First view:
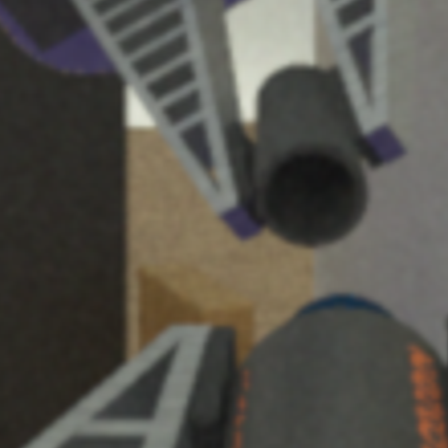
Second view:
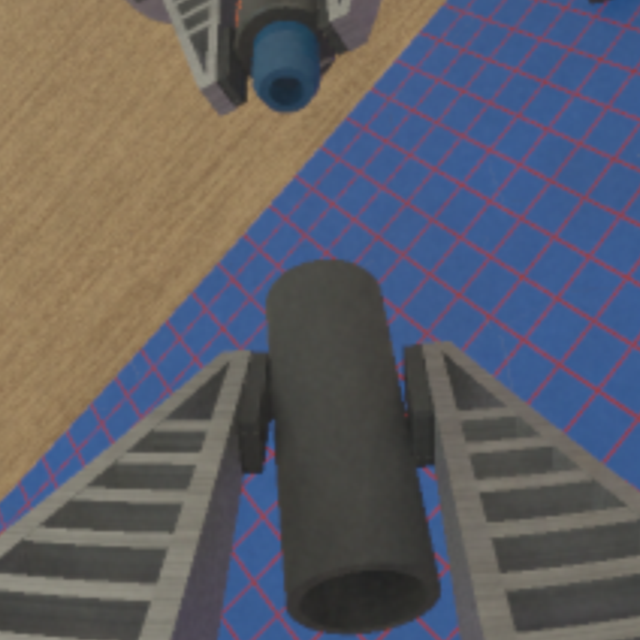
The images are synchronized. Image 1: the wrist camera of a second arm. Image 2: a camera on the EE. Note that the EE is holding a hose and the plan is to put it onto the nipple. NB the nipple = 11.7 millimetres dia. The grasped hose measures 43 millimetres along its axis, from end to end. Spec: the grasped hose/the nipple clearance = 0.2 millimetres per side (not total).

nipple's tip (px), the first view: [342, 337]
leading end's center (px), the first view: [311, 196]
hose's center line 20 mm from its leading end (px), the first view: [305, 150]
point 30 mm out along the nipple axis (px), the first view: [340, 228]
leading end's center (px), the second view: [324, 300]
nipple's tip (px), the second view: [286, 91]
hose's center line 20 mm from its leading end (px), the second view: [339, 421]
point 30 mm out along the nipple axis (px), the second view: [288, 208]
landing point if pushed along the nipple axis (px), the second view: [312, 90]
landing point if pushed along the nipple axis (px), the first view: [303, 359]
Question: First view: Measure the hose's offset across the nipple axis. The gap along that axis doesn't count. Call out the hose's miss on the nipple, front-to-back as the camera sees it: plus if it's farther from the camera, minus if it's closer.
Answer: +2.4 mm
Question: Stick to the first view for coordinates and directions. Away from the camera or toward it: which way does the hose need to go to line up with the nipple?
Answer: toward
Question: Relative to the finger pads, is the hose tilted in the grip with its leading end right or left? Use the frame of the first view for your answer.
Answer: right
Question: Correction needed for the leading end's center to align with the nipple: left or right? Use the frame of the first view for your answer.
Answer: right
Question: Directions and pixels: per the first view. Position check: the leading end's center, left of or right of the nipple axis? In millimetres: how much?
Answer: 3.5 mm left
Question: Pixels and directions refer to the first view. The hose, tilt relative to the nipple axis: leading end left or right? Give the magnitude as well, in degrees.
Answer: 3° right
